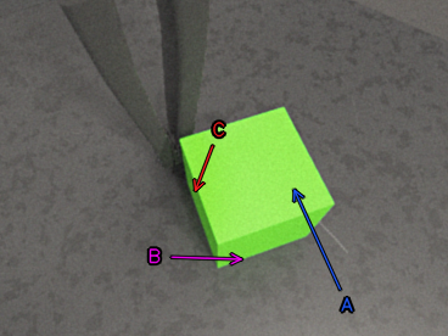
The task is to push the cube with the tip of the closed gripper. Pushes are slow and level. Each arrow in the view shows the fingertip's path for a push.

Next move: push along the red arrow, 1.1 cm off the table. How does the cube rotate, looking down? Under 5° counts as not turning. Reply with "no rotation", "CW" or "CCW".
CCW

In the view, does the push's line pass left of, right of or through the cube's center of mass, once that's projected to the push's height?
Left of it

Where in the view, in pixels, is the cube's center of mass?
[248, 192]

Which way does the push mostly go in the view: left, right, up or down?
down

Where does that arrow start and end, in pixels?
From [212, 145] to [195, 190]
